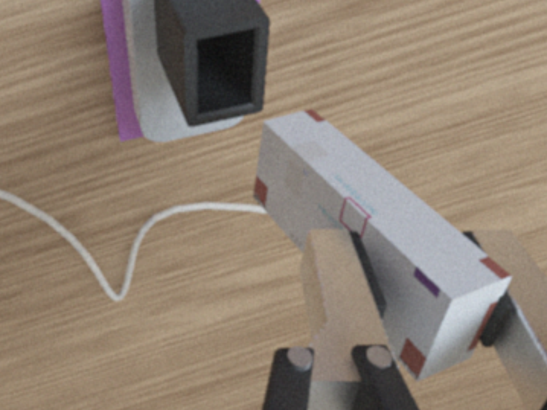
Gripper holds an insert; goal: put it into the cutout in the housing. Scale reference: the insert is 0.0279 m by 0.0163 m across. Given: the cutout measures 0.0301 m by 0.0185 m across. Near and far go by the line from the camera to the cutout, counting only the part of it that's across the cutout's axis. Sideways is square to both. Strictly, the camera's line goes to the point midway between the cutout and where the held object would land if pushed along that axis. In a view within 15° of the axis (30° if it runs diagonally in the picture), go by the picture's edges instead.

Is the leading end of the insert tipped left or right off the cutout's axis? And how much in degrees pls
left, 13°
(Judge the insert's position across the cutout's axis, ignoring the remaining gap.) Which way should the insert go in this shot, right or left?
It should go left.
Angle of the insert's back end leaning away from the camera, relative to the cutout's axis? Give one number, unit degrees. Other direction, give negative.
-1
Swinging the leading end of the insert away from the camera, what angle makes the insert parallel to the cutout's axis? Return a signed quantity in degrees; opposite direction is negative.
-1
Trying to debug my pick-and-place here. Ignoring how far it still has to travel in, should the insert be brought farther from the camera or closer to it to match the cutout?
Closer
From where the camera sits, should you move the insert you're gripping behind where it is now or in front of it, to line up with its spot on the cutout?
In front
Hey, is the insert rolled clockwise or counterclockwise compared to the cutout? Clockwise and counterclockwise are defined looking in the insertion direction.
clockwise
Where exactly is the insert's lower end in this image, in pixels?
[281, 154]
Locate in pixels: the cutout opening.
[226, 75]
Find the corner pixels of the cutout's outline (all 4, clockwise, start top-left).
[197, 42], [256, 29], [252, 105], [198, 116]
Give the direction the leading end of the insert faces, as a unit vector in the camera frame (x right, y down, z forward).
[-0.39, -0.55, 0.74]
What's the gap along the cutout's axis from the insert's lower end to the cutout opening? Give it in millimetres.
29 mm
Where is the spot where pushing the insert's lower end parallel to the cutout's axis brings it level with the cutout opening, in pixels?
[247, 93]
